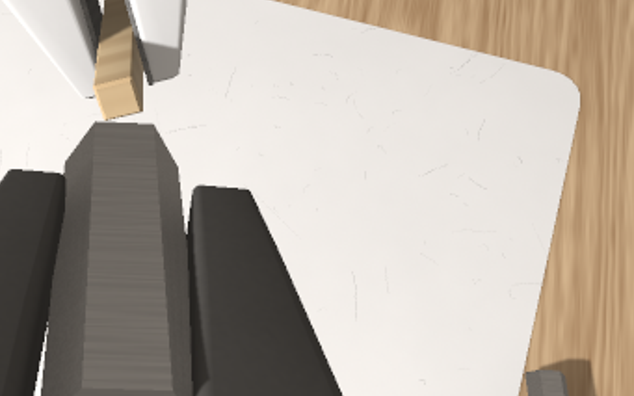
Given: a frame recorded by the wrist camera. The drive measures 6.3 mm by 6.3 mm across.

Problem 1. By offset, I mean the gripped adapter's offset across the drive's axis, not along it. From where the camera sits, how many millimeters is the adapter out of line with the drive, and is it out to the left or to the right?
1.0 mm, to the right
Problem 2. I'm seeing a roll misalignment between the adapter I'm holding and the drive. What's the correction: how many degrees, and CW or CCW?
20° CCW
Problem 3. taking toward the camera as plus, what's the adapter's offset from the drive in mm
+1.5 mm
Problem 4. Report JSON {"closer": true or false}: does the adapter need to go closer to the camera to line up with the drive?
{"closer": false}
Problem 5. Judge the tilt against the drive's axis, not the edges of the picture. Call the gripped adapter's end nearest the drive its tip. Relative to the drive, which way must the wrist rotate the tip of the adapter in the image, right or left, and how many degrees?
Right, 2 degrees
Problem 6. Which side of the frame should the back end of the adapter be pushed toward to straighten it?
Left
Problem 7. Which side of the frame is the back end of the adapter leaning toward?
Right
